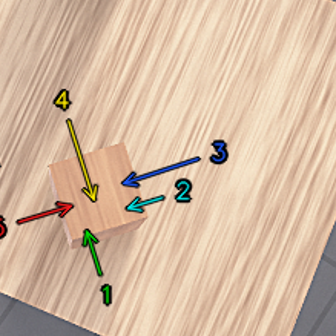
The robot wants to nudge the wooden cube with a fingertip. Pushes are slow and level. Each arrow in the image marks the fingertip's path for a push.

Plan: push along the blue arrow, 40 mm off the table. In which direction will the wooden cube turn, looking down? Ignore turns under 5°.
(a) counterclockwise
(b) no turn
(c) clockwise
b
